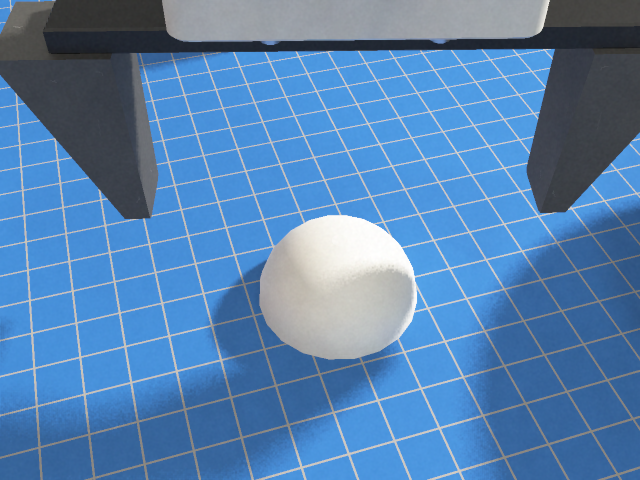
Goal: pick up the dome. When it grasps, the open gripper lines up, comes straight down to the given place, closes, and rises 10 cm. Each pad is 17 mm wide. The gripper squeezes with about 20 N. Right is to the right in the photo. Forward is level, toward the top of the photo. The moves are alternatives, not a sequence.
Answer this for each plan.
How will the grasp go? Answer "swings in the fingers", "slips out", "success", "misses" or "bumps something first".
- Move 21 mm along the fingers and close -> slips out
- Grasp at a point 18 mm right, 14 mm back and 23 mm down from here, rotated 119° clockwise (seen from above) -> slips out
